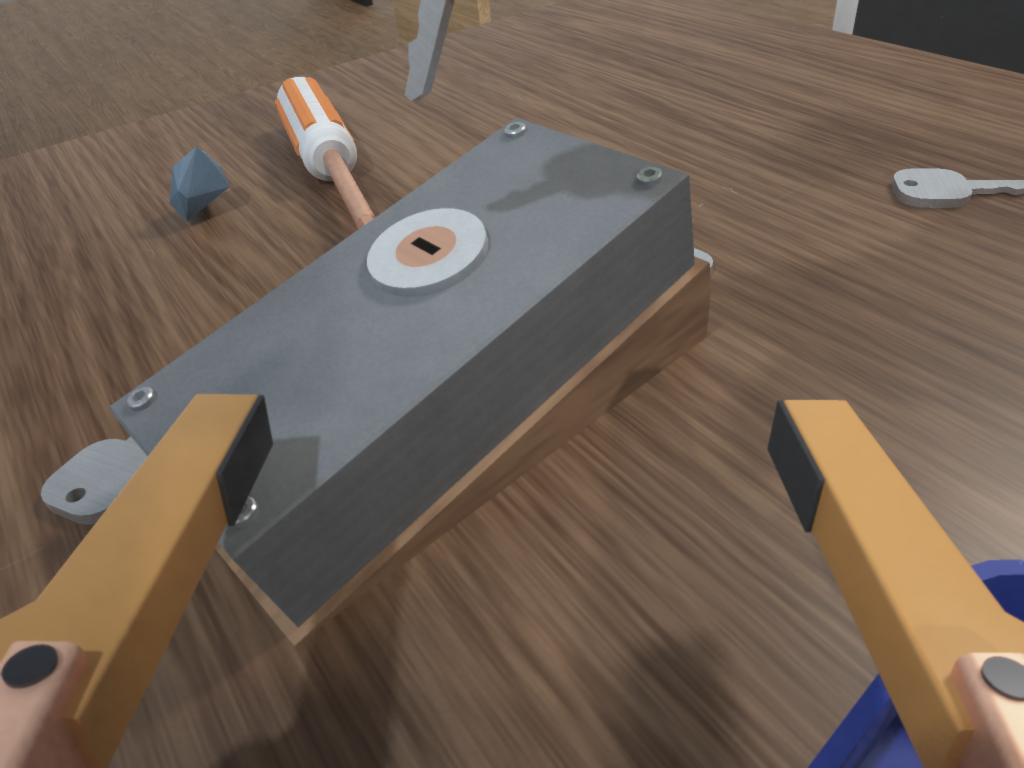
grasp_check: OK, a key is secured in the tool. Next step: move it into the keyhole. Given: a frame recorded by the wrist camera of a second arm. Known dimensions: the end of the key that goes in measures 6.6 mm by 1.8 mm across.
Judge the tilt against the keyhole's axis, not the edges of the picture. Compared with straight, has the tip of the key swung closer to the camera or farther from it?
farther
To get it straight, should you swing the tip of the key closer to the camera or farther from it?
closer
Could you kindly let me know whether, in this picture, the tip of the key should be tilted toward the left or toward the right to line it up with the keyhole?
The tip should be tilted toward the right.
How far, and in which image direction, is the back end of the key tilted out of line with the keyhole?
28.8° to the right
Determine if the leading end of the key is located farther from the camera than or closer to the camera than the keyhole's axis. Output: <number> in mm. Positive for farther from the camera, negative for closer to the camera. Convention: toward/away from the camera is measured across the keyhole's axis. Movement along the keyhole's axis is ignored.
3.4
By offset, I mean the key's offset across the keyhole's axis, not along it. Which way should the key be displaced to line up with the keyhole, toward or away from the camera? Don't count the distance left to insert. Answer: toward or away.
toward
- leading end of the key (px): (411, 97)
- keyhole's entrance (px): (425, 246)
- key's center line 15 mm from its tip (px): (431, 15)
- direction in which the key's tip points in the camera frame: [-0.31, 0.63, 0.71]
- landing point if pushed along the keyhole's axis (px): (454, 225)
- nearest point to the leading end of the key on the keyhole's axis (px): (377, 118)
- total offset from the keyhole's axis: 7.7 mm
